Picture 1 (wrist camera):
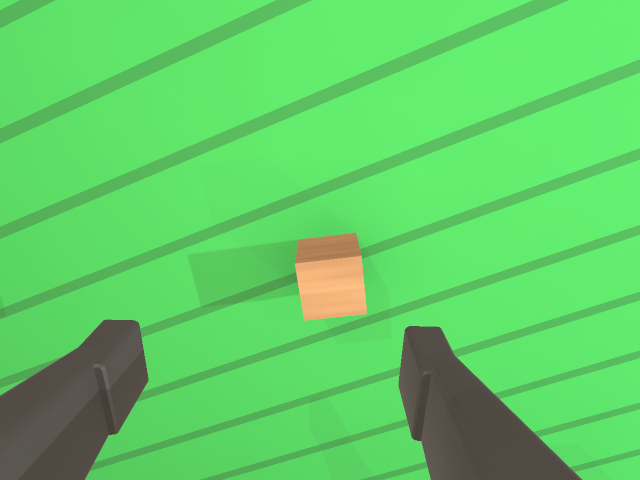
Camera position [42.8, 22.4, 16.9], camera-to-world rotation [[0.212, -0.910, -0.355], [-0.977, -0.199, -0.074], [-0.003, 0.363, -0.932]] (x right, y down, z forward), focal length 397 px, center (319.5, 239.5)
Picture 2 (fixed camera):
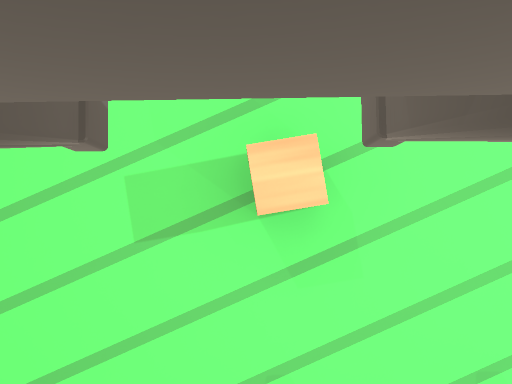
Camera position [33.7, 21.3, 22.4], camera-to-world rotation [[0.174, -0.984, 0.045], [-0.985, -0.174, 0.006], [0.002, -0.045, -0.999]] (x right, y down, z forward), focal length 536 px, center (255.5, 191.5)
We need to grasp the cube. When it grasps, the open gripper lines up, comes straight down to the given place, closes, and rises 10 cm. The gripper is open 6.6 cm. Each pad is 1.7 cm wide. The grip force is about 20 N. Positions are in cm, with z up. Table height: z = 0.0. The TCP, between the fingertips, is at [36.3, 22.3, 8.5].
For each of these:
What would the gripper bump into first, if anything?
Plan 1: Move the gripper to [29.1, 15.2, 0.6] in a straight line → Nothing
